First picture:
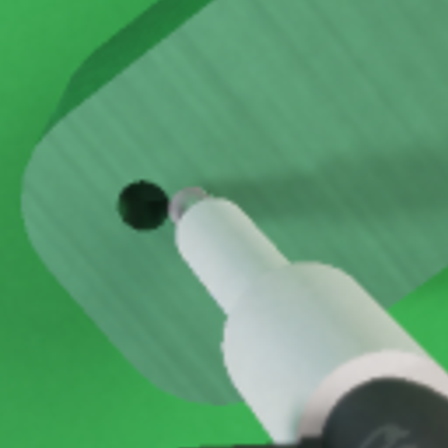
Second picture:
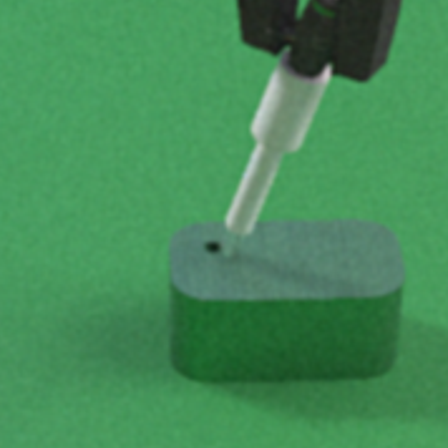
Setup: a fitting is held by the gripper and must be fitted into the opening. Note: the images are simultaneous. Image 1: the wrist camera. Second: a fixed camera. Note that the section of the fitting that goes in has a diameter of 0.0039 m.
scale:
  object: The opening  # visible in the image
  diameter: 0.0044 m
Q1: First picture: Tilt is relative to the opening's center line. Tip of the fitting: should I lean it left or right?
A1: Right.

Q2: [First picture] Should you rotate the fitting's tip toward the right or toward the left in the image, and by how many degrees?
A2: Toward the right, 15°

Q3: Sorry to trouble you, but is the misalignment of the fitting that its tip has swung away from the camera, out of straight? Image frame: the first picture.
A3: Yes

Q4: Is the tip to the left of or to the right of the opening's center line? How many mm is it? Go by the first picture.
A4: Right, 4 mm

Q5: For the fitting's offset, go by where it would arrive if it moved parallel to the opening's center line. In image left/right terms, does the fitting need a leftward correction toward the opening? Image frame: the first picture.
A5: Yes
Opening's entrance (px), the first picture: (143, 206)
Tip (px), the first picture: (191, 208)
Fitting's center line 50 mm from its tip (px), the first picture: (362, 413)
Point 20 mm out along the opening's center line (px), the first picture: (116, 289)
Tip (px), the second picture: (227, 250)
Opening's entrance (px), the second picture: (213, 247)
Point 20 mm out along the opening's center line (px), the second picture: (215, 172)
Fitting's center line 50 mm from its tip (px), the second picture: (298, 81)
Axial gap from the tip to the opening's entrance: 1 mm
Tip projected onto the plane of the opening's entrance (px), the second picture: (227, 253)
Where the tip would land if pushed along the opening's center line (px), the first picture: (192, 206)
